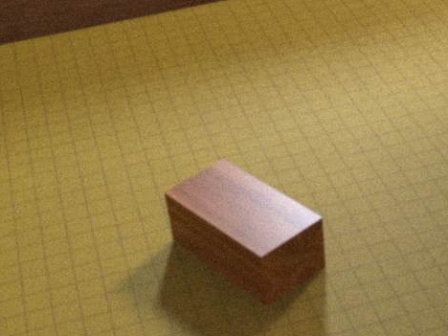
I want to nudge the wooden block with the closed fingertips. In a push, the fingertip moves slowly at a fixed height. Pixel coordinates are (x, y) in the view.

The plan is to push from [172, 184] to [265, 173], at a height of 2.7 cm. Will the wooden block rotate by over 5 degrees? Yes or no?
Yes
